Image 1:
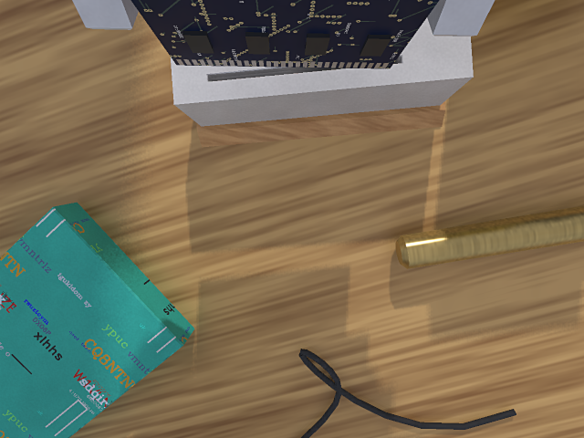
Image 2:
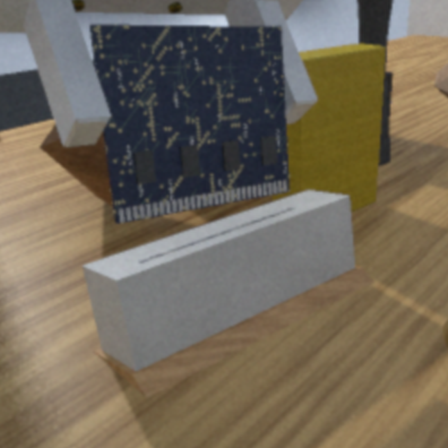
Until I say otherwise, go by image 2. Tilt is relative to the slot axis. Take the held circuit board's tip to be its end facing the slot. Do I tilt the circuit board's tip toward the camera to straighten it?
No.

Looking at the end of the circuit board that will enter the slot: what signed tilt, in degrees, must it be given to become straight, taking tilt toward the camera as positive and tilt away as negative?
-3°

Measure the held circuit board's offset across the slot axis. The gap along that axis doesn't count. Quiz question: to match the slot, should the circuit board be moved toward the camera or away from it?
Away from it

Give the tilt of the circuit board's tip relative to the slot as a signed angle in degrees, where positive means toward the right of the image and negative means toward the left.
-4°

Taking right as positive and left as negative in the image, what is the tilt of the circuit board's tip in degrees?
-4°

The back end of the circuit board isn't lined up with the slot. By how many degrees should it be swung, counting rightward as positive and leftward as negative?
-4°

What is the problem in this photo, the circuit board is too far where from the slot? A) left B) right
A

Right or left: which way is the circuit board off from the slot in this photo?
It's off to the left.
